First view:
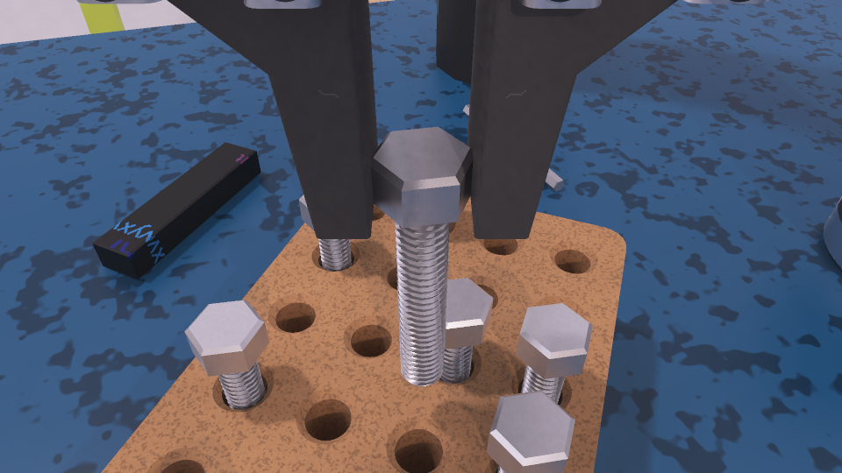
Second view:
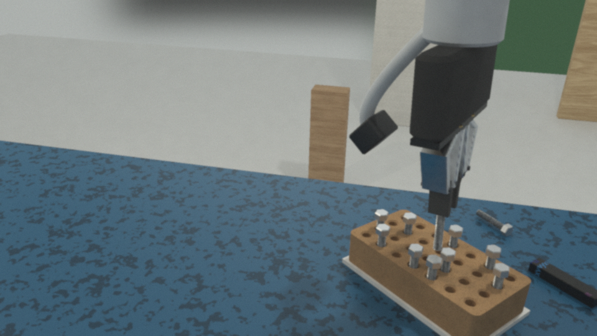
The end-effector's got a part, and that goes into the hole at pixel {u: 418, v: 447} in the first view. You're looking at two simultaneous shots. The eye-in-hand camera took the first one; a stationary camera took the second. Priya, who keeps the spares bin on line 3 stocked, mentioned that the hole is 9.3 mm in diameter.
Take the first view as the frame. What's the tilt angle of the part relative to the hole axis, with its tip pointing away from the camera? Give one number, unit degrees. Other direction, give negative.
+3
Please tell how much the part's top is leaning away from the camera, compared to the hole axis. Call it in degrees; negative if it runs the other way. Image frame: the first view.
-3
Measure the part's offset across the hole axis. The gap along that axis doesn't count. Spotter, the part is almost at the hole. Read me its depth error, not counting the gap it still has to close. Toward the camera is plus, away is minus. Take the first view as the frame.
-8 mm
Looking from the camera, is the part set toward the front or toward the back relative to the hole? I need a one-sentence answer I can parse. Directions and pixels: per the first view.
It is set toward the back.
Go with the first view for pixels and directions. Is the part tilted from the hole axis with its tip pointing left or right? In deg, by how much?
1° right
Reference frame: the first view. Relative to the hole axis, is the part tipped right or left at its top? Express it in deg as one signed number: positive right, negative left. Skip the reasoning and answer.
-1
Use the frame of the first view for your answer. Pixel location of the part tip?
(422,369)
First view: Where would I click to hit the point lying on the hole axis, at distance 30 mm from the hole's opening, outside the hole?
(421,348)
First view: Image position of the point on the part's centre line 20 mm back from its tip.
(422,299)
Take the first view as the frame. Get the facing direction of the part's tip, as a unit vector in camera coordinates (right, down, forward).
[0.00, 0.72, 0.69]
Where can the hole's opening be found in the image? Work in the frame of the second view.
(427,257)
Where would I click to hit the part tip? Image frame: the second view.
(437,248)
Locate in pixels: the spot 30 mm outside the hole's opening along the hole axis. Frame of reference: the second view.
(431,231)
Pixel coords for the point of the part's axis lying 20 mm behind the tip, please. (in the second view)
(439,230)
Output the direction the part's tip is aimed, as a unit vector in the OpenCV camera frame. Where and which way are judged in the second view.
[0.01, 0.92, 0.40]
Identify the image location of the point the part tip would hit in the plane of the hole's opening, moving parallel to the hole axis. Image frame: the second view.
(435,260)
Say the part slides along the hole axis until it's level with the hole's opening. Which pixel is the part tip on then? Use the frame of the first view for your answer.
(421,409)
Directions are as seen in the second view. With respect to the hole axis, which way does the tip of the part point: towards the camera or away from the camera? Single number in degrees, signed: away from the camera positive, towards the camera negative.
-2
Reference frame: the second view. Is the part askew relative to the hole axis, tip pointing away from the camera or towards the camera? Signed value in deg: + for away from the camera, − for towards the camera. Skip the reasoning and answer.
-2
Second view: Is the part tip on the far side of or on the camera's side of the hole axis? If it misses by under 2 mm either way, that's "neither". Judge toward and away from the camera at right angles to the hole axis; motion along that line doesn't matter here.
Camera's side
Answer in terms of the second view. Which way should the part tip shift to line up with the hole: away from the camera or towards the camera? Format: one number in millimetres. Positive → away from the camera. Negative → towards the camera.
+2
